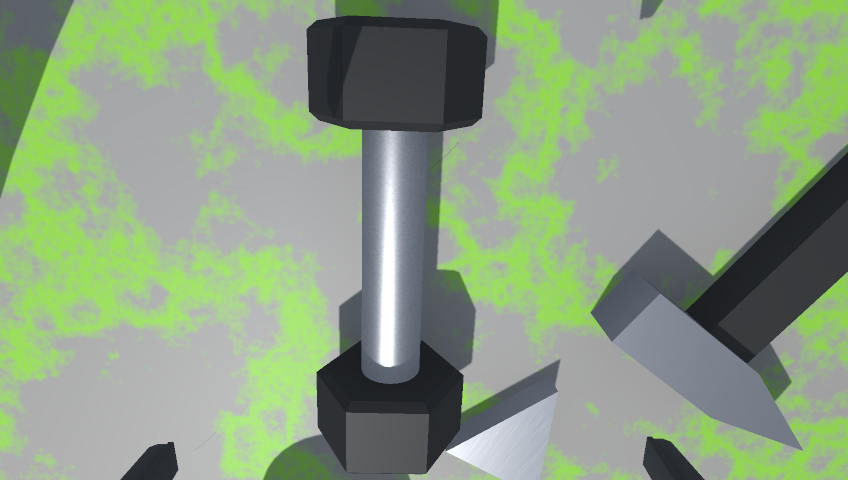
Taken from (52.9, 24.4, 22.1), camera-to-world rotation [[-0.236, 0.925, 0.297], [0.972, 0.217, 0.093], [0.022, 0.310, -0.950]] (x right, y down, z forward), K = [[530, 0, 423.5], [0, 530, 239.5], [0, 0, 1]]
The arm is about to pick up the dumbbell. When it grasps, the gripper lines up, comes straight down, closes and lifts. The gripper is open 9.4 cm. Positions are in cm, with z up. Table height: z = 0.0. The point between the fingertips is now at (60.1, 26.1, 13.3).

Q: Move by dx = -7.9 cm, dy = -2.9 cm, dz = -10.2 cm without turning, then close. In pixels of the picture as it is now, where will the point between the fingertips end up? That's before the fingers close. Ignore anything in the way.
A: (380, 36)

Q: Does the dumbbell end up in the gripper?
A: No.

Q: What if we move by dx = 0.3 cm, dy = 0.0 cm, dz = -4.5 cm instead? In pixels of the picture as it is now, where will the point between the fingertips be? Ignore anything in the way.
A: (409, 353)

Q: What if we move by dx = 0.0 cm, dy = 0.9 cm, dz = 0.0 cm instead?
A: (457, 460)

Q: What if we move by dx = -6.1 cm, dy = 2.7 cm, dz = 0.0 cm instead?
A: (644, 195)

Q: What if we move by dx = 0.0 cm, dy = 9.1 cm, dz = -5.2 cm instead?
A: (697, 389)

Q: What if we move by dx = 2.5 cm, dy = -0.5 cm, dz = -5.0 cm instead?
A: (378, 402)

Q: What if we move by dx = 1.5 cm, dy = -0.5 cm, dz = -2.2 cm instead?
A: (379, 437)
